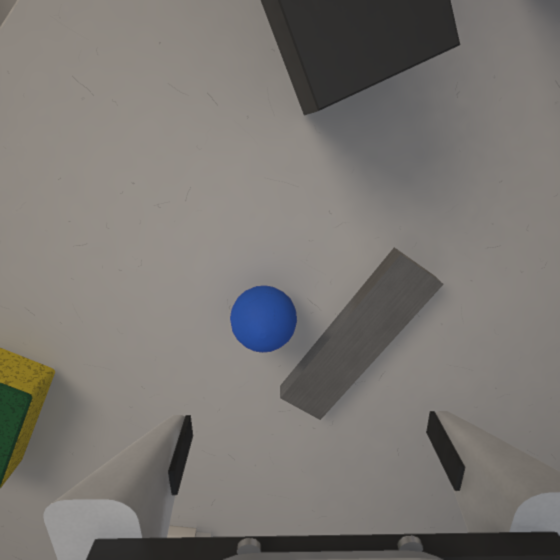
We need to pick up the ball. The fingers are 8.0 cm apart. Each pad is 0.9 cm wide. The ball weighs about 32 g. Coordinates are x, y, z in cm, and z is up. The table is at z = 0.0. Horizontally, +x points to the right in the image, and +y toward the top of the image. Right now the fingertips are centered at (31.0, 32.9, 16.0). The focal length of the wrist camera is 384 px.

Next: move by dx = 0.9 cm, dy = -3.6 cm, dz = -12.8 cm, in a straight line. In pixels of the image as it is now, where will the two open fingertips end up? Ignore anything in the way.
(247, 329) and (364, 327)

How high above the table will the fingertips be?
3.2 cm

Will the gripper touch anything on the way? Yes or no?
Yes
